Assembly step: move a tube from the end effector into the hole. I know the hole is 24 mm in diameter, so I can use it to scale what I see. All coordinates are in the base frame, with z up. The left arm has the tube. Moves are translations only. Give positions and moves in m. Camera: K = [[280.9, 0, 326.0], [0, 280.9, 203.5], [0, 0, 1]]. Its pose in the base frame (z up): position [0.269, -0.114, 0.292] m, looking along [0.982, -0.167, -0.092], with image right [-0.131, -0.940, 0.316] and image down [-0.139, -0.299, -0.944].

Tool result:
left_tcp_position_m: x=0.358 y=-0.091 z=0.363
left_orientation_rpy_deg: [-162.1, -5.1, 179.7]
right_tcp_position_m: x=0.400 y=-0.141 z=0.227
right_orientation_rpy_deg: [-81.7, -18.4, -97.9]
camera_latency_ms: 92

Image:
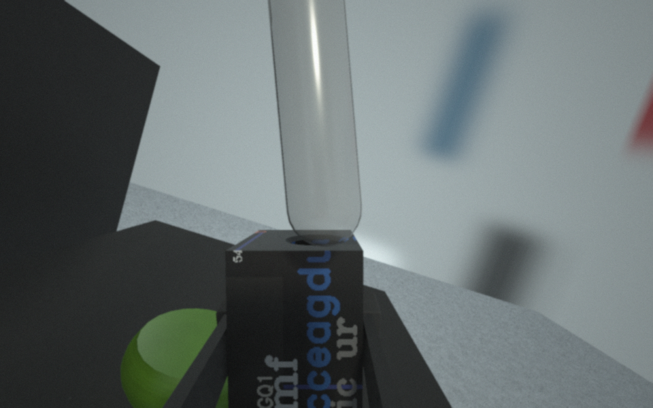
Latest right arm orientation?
[-81.7, -18.4, -97.9]
